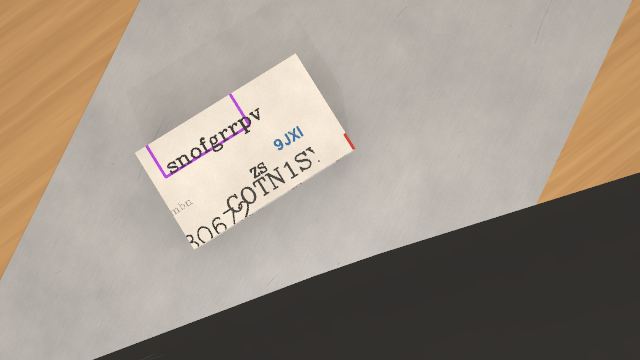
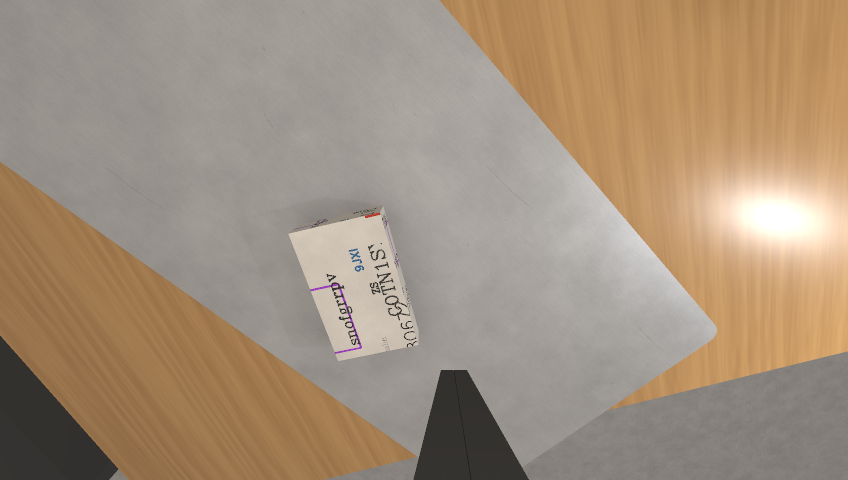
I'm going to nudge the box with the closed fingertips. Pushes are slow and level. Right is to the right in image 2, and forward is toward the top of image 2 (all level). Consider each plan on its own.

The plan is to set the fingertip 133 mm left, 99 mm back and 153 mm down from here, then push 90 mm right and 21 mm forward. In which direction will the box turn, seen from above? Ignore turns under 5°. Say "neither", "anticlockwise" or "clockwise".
anticlockwise

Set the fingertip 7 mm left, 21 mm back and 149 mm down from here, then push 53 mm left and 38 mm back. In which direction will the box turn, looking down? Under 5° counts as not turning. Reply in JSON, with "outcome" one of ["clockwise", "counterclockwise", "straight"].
{"outcome": "clockwise"}

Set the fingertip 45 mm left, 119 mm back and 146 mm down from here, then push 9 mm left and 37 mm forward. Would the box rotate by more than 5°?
No
